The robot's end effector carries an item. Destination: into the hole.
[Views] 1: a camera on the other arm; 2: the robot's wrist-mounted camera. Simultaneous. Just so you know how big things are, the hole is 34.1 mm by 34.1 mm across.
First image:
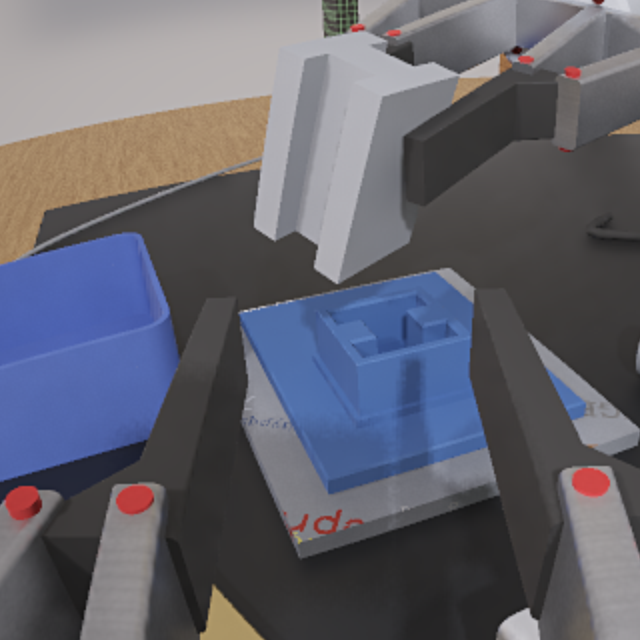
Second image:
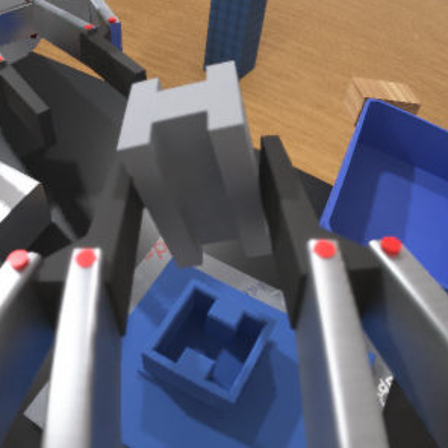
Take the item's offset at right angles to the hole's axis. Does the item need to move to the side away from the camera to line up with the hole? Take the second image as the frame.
No
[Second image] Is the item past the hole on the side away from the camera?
Yes
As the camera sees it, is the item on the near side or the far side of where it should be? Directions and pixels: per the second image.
the far side
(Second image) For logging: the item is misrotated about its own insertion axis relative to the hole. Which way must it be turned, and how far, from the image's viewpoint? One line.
clockwise 30 degrees
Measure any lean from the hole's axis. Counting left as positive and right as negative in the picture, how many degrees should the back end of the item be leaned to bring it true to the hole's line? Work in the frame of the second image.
-19°
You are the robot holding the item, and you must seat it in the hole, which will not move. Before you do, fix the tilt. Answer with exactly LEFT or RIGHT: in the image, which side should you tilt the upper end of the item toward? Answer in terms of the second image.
RIGHT
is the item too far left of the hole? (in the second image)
yes
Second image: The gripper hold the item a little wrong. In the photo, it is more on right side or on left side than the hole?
Left side
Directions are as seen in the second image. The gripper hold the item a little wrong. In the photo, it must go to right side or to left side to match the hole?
Right side
